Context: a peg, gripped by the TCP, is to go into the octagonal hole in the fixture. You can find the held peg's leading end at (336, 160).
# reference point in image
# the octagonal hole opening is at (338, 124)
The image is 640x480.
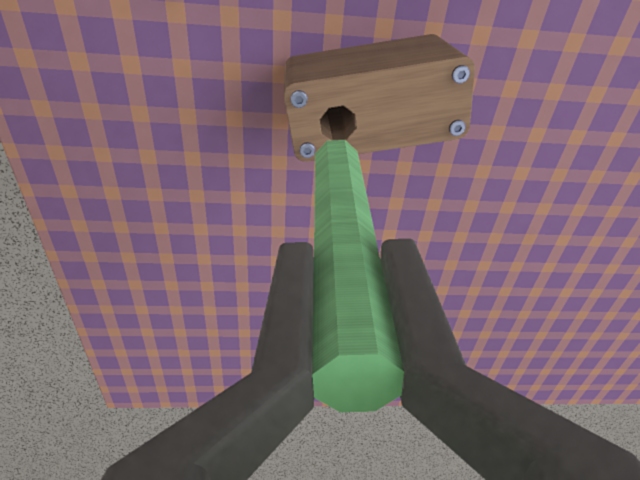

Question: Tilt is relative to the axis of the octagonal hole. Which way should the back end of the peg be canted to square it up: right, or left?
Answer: It should be canted right.

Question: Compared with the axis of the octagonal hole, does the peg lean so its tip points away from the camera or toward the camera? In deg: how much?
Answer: away, 3°

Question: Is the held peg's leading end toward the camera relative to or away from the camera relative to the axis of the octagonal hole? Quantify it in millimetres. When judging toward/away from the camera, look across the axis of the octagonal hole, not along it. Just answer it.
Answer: toward, 2 mm

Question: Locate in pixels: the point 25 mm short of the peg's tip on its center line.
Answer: (339, 197)

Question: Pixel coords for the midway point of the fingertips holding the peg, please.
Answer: (347, 263)

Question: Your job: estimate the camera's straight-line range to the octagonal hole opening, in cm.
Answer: 16.5 cm

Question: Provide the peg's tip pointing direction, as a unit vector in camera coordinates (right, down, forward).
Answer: [-0.01, -0.55, 0.83]

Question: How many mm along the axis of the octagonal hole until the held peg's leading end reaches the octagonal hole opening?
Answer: 34 mm

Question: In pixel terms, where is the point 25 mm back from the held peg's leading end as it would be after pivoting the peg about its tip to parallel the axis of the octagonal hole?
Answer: (344, 201)

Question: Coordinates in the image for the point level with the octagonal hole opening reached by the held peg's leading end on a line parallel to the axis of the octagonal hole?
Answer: (328, 121)
